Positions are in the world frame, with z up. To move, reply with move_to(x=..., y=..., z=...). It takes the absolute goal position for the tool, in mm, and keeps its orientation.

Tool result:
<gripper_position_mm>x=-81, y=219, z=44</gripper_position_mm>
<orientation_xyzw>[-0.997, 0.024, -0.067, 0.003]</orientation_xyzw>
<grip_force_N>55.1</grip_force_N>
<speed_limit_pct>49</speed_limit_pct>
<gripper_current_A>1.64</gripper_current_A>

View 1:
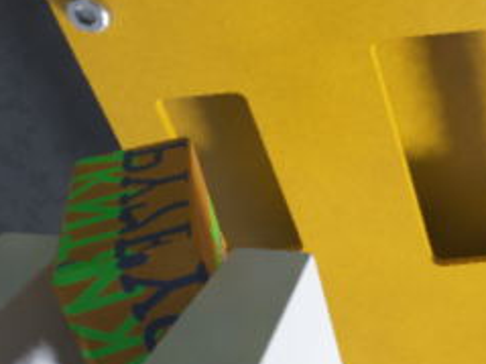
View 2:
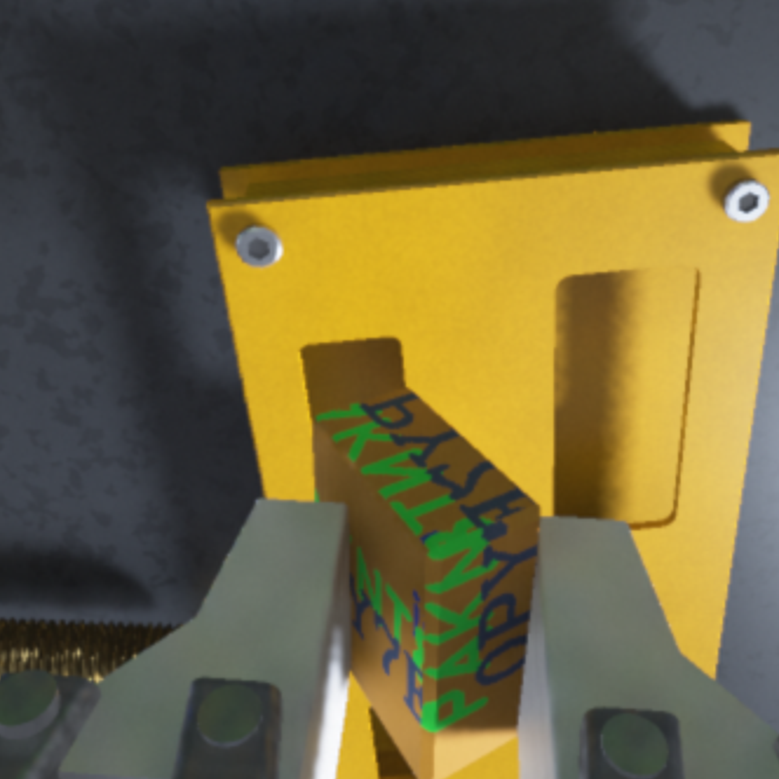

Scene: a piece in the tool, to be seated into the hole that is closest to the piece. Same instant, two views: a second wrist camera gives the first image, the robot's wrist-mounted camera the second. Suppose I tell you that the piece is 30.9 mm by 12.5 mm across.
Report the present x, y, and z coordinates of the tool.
x=-81, y=219, z=44
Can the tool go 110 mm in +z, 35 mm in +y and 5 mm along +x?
move_to(x=-76, y=254, z=154)
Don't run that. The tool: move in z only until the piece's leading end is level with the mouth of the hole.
move_to(x=-81, y=219, z=26)
